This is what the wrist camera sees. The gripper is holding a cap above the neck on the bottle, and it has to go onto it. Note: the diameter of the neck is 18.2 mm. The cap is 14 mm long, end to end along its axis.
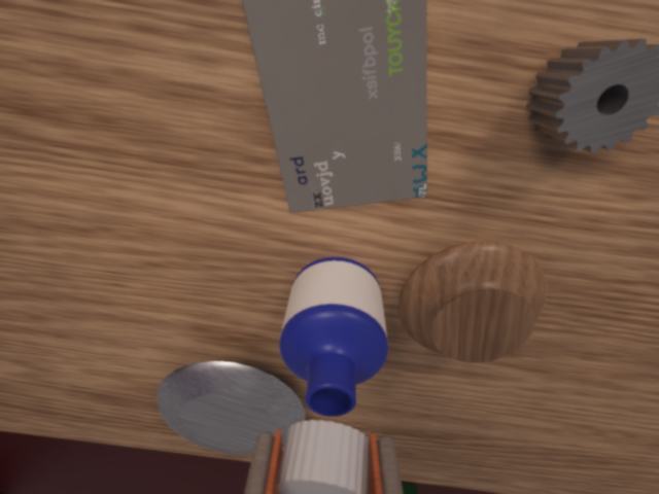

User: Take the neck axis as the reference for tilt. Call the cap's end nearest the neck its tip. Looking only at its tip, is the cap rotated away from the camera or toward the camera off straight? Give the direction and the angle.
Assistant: Toward the camera, 10°
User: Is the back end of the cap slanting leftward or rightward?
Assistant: It slants leftward.
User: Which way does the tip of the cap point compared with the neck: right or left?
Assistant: Right
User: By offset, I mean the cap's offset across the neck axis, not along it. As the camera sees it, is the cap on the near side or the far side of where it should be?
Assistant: the near side
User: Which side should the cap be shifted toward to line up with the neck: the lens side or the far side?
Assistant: the far side
